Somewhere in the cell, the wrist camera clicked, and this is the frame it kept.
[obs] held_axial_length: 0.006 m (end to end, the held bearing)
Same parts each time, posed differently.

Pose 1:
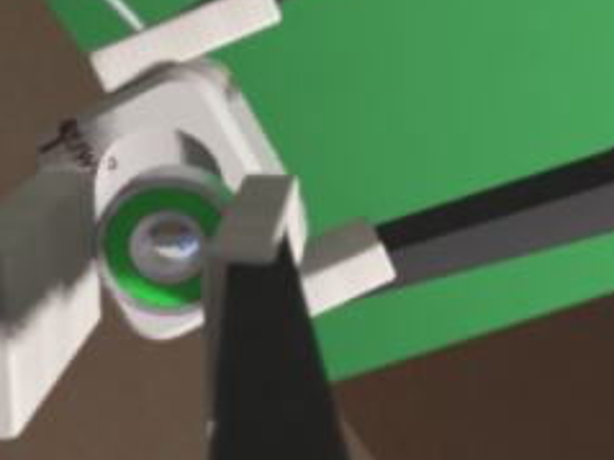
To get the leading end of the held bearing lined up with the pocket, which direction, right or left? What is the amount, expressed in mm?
7 mm left
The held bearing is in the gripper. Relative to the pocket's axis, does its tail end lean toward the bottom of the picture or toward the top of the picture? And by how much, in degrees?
0.7° up
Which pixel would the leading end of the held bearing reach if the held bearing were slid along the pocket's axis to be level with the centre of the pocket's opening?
(203, 190)

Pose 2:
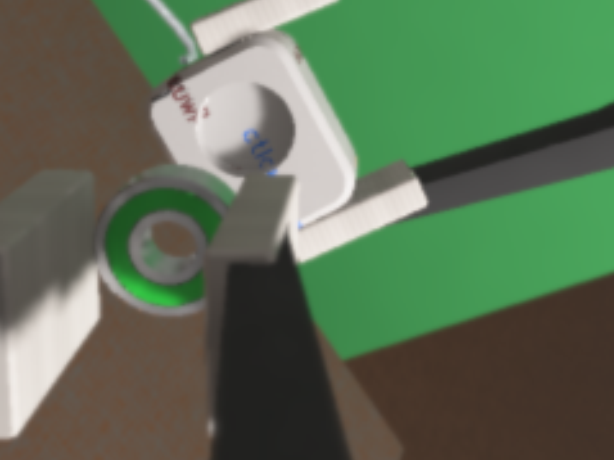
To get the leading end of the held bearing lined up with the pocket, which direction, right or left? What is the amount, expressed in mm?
0 mm
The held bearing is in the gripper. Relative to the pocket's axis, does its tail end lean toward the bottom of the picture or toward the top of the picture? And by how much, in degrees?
0.1° up
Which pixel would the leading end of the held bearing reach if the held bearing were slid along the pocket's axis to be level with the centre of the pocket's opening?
(245, 130)

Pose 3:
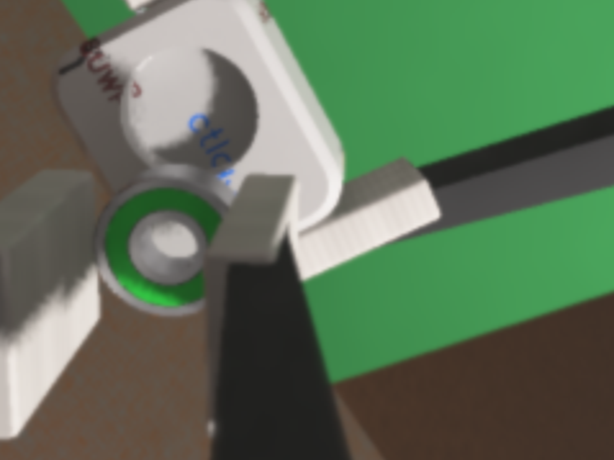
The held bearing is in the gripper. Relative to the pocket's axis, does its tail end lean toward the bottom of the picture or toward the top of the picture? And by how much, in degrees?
0.6° down
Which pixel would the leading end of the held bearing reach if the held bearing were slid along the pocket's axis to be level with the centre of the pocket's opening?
(193, 209)
